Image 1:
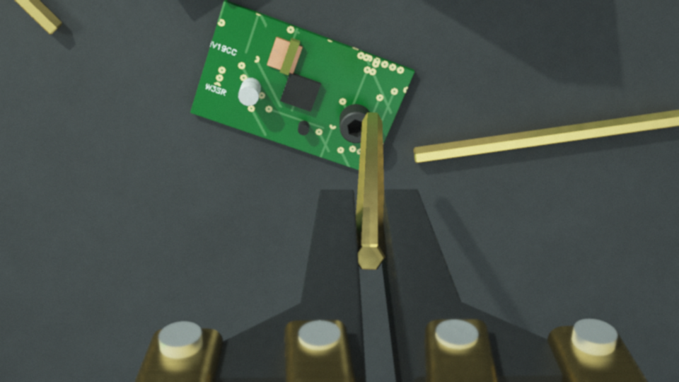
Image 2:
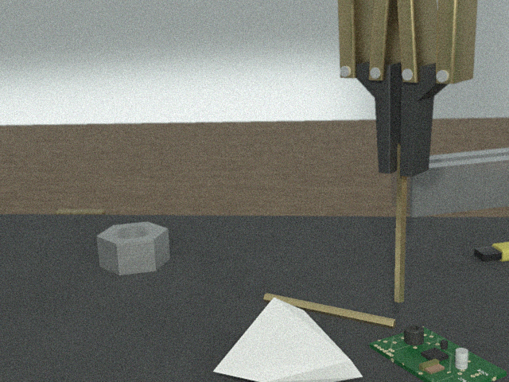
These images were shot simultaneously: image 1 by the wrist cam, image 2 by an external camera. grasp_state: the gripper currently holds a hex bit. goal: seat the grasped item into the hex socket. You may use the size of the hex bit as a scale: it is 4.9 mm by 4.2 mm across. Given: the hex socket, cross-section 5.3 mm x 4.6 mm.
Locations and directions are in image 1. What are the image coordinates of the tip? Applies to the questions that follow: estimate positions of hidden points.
[372, 120]
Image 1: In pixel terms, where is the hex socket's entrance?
[356, 128]
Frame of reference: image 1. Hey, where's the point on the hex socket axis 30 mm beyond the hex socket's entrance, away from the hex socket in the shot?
[360, 174]
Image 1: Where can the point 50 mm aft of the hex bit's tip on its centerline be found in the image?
[370, 196]
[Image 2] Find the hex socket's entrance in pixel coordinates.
[414, 327]
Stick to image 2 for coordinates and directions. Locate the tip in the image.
[399, 300]
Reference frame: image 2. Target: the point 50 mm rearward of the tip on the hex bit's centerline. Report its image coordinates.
[401, 198]
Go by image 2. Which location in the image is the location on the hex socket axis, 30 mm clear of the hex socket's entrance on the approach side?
[414, 267]
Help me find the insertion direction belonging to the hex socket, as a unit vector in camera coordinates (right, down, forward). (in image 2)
[0.04, 0.96, 0.27]
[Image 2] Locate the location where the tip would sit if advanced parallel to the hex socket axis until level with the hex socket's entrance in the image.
[398, 332]
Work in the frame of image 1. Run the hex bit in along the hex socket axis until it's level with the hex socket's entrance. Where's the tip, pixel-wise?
[369, 99]
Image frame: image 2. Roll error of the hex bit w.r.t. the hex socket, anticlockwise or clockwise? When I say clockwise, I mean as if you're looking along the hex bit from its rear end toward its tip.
Anticlockwise
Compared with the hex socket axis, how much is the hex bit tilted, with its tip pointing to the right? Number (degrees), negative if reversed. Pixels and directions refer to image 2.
-1
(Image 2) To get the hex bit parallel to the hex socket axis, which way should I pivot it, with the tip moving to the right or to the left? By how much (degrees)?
Right, 1°
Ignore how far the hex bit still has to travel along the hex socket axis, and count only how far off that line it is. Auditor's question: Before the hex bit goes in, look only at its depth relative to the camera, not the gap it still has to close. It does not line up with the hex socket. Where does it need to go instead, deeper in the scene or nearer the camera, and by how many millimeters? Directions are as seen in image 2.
Deeper in the scene, 5 mm
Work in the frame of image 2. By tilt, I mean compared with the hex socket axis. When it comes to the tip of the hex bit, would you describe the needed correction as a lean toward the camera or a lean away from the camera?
Toward
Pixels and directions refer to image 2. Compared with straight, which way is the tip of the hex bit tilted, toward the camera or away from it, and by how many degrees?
Away from the camera, 6°
